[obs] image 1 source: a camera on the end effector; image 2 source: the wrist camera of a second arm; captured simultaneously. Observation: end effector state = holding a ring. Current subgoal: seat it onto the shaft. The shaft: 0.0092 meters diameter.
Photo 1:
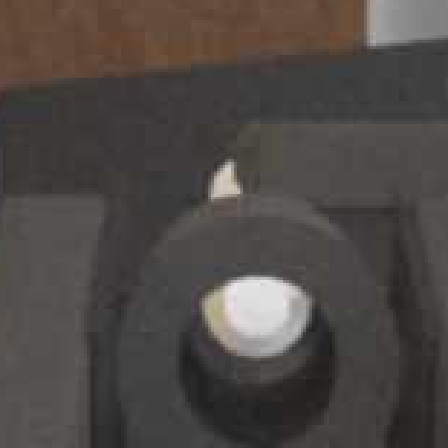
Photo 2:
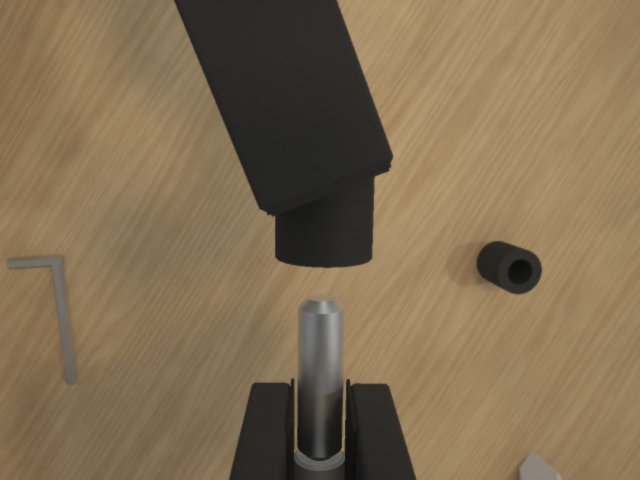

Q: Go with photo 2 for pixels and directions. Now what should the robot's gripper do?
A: It's lined up and straight, so guide it straight on.
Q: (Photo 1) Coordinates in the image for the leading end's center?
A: (253, 314)
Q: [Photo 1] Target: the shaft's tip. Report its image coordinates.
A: (257, 302)
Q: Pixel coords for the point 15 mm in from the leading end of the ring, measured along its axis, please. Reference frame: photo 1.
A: (256, 345)
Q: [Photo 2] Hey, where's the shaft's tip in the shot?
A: (321, 297)
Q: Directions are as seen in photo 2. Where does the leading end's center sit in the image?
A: (323, 257)
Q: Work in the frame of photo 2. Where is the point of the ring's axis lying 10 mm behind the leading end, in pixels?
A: (324, 206)
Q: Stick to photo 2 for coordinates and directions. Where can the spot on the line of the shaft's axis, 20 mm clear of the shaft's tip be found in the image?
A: (323, 195)
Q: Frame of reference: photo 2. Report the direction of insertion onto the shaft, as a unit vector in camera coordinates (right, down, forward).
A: [-0.01, 0.99, 0.16]
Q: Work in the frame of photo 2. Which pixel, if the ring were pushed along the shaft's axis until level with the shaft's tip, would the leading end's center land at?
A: (322, 297)
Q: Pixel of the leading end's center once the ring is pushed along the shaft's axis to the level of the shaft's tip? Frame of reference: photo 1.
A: (252, 300)
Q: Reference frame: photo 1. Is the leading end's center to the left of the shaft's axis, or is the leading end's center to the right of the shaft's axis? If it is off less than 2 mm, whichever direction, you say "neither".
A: neither
